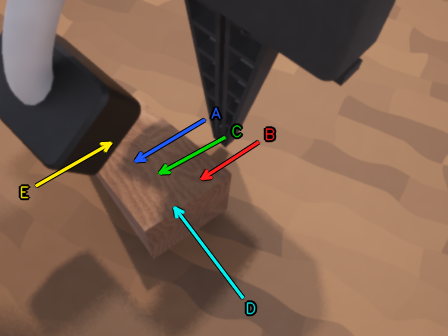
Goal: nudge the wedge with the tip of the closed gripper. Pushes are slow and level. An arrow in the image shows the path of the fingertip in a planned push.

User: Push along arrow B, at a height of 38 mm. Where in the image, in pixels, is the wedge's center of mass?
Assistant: [155, 176]

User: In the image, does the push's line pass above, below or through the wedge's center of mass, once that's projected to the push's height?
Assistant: Below it

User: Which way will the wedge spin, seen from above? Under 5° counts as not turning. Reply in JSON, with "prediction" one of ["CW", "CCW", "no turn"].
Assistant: {"prediction": "CW"}
